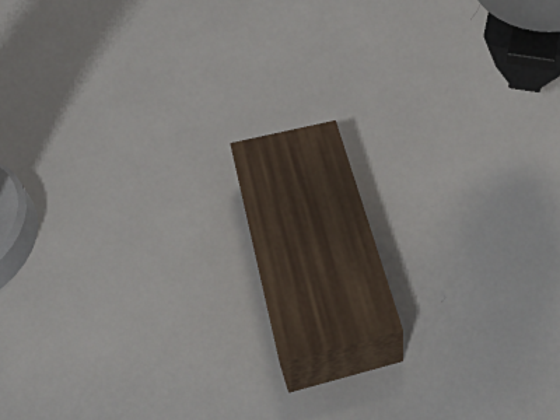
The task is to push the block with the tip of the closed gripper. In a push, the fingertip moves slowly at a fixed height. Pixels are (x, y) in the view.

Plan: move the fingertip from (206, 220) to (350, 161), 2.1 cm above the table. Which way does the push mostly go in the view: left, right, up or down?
right

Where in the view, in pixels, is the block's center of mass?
(313, 248)

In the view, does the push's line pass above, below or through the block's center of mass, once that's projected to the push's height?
Above it

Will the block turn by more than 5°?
Yes.
